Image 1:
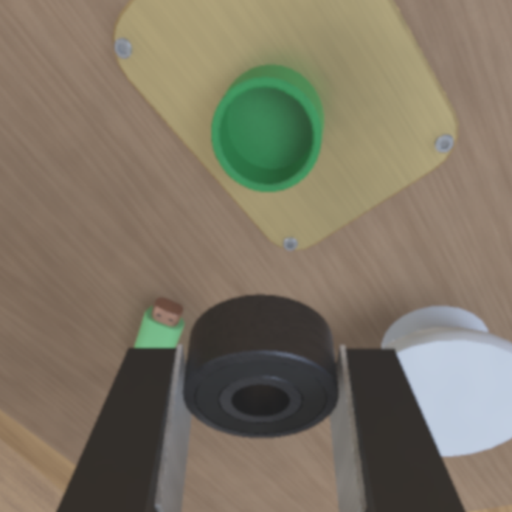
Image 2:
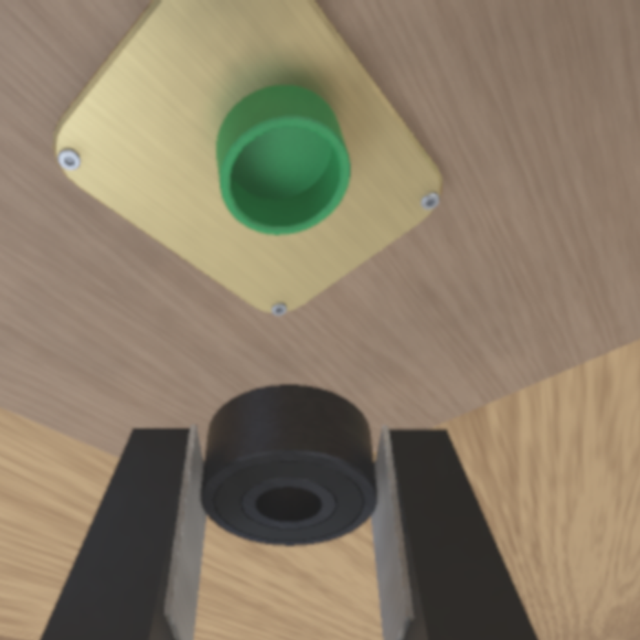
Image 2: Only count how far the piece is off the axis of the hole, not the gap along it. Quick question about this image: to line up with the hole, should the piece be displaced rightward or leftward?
It should be displaced rightward.

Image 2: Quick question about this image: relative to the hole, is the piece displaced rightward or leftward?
It's displaced leftward.

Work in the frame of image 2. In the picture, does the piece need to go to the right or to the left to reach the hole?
It needs to go to the right.

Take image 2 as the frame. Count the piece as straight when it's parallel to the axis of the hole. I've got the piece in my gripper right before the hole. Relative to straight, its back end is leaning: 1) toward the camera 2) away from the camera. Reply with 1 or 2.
1

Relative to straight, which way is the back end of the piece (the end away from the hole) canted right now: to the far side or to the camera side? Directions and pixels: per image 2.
Camera side

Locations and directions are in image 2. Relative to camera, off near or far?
Near

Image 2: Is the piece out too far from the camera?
No

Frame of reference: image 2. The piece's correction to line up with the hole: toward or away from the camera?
Away

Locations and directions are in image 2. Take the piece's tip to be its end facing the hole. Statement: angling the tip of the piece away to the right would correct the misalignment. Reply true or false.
false
